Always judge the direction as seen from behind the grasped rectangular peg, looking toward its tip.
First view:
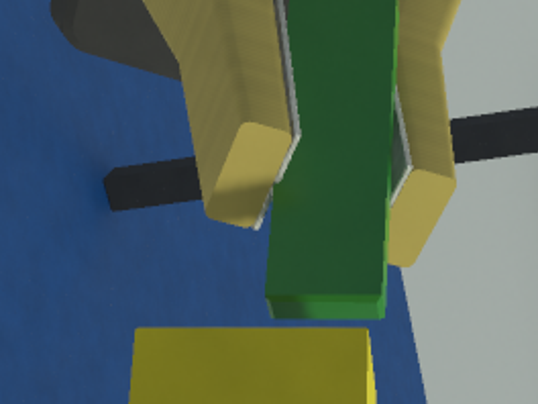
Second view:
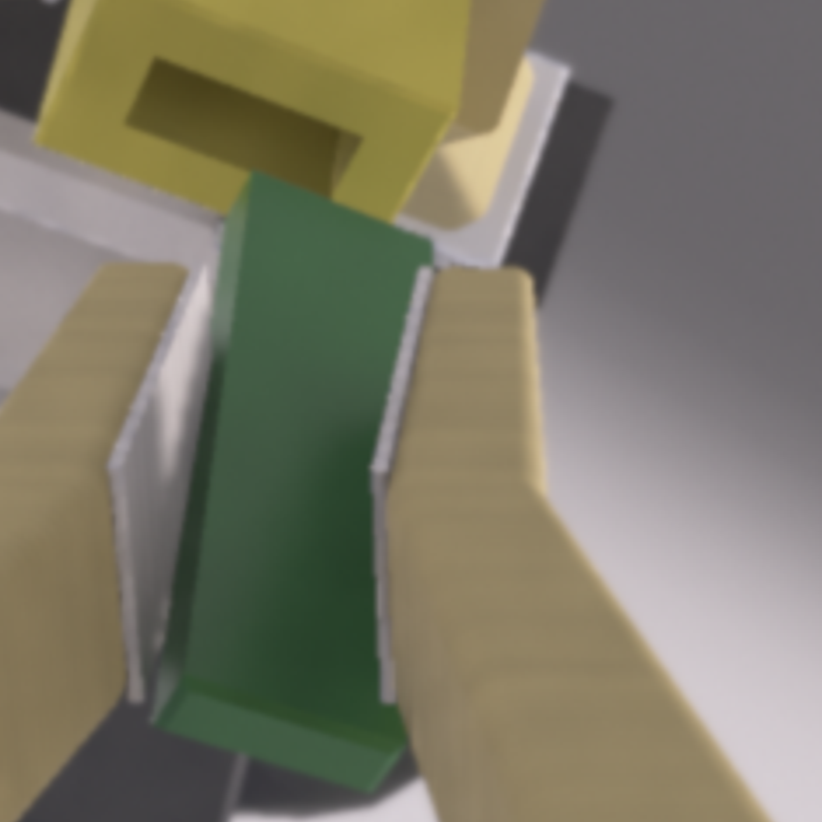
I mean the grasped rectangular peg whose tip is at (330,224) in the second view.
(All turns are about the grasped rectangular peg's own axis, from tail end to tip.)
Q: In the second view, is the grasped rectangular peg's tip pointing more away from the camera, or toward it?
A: away
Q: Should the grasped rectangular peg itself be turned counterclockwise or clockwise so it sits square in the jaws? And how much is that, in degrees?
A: 28.0° counterclockwise
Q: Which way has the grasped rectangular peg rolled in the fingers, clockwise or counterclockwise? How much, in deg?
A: 28.0° clockwise
